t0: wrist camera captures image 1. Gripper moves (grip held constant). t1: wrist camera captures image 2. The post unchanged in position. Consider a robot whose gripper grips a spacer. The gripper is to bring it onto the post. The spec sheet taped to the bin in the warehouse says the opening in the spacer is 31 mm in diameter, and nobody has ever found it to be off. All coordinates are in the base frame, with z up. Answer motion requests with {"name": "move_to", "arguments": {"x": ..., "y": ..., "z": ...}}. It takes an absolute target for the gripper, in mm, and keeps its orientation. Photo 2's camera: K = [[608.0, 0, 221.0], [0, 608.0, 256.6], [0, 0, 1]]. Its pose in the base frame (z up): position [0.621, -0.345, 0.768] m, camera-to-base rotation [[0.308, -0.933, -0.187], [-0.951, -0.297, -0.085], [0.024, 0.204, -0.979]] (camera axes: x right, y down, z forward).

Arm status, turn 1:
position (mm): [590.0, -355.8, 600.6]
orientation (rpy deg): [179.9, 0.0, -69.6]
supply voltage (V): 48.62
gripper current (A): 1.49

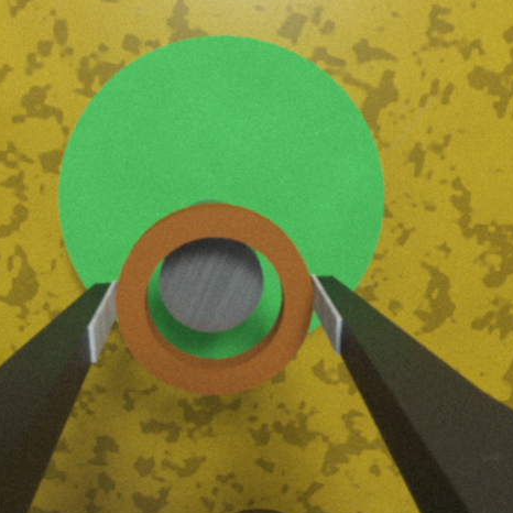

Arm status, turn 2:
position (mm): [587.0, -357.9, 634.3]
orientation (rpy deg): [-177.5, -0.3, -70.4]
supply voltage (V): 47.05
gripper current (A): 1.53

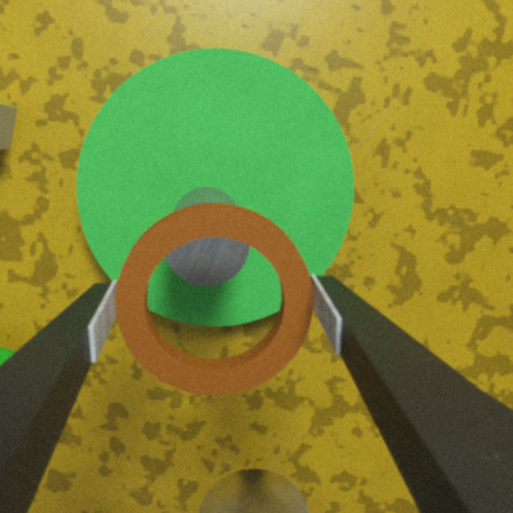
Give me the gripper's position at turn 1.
[590.0, -355.8, 600.6]
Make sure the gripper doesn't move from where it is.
{"name": "move_to", "arguments": {"x": 587.0, "y": -357.9, "z": 634.3}}
